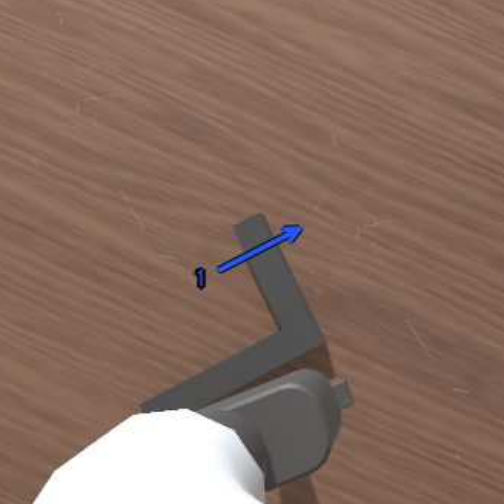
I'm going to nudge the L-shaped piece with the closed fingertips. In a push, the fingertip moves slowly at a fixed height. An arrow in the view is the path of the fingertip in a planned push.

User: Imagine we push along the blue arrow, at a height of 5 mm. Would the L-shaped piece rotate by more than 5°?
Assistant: Yes
